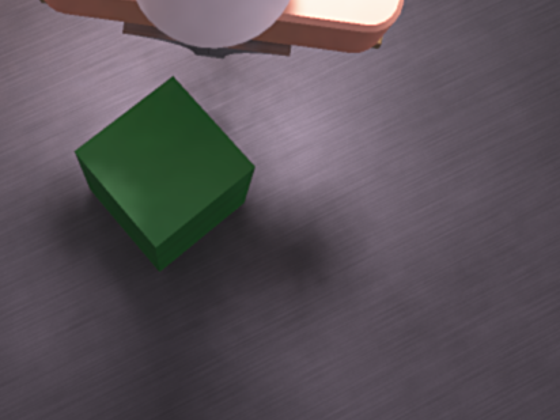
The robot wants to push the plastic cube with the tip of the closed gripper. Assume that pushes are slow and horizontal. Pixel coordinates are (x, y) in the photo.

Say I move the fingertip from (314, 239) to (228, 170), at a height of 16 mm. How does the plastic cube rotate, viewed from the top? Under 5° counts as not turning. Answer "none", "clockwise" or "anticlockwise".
anticlockwise
